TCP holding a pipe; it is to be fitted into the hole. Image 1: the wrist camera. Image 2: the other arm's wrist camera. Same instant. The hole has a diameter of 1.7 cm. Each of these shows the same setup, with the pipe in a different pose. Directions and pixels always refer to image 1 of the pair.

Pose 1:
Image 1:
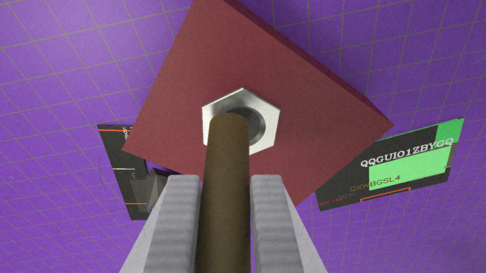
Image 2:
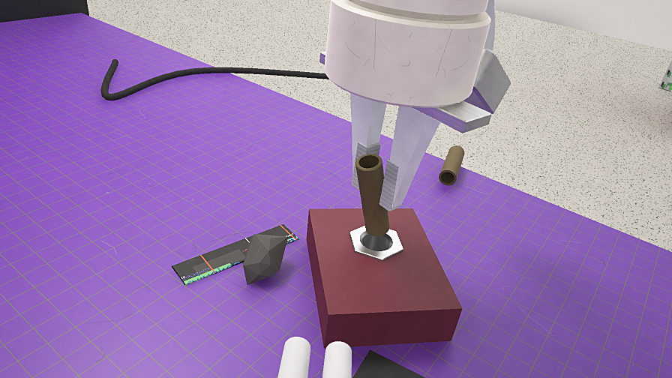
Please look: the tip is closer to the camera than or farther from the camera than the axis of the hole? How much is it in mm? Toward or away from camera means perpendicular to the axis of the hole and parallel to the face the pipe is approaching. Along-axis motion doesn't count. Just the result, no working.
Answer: Closer, 5 mm
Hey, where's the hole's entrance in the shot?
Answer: [240, 128]

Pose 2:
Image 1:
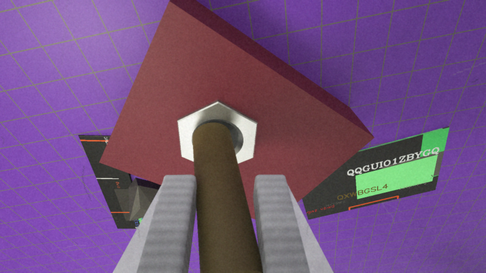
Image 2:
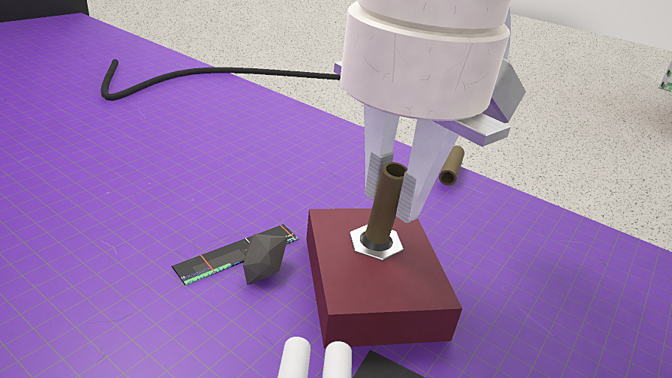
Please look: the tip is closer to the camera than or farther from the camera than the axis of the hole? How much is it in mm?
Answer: Closer, 2 mm
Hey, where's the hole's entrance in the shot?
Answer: [217, 141]

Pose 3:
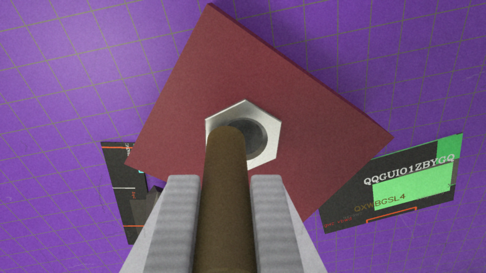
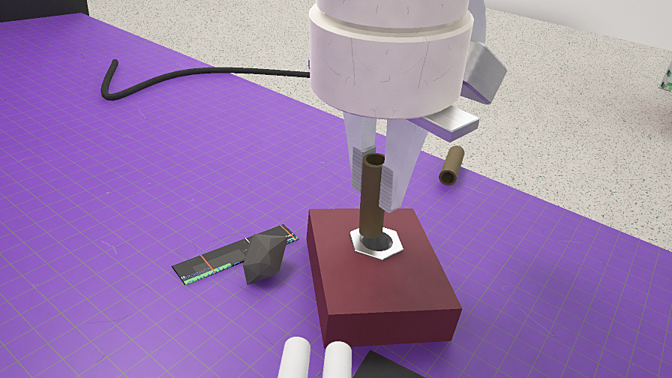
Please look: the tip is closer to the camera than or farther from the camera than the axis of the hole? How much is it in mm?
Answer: Closer, 2 mm
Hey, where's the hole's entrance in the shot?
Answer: [242, 140]
